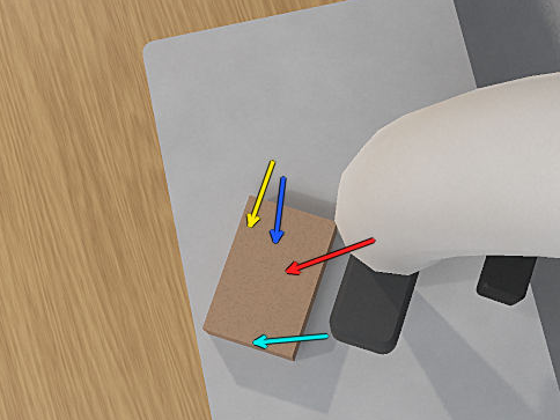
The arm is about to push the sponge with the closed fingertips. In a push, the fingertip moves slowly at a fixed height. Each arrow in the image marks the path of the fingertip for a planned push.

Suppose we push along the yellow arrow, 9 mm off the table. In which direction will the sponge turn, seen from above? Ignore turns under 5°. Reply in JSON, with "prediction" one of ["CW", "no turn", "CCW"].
{"prediction": "CCW"}
